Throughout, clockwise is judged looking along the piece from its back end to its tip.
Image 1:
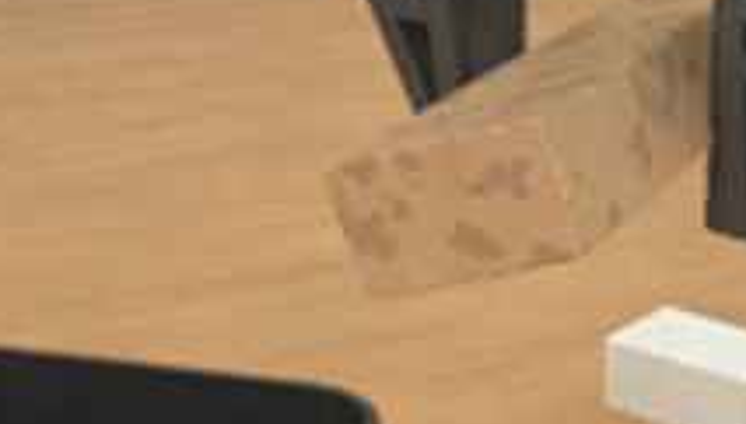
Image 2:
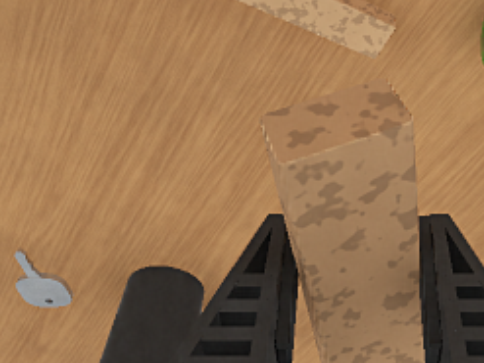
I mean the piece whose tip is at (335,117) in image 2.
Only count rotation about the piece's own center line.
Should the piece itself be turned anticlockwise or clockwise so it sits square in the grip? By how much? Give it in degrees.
20.8° anticlockwise
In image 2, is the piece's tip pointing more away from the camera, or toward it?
Toward
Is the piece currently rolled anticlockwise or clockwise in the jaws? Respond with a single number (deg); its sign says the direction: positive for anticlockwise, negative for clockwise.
-20.8
